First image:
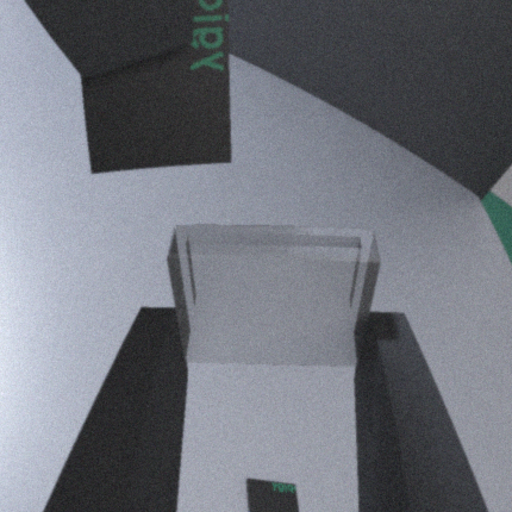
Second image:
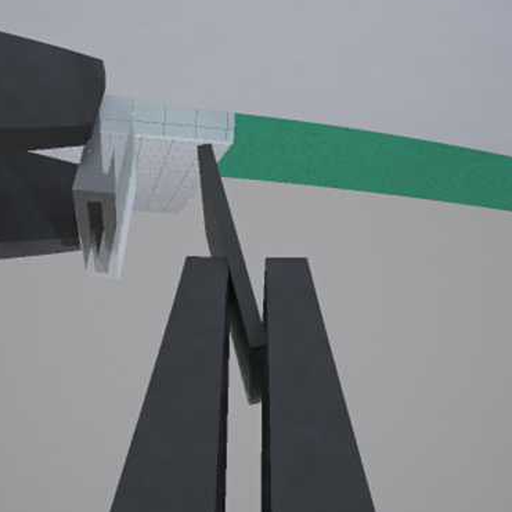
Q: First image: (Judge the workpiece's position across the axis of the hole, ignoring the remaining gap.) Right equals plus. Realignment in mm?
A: 16.4 mm

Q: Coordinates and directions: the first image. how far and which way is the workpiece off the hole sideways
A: 16.4 mm left

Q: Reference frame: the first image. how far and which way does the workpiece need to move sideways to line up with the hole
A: 16.4 mm right

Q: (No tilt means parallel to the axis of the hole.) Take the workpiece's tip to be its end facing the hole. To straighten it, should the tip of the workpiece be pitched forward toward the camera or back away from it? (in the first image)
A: The tip should be pitched back away from the camera.

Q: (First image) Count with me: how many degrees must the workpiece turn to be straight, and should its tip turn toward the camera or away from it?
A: 16 degrees, away from the camera.

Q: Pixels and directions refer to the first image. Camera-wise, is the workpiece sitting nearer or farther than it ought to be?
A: farther

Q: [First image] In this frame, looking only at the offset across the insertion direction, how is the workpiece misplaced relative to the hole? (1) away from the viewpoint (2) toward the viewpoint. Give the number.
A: 1

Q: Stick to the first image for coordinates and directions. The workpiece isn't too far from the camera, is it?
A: Yes, it is.
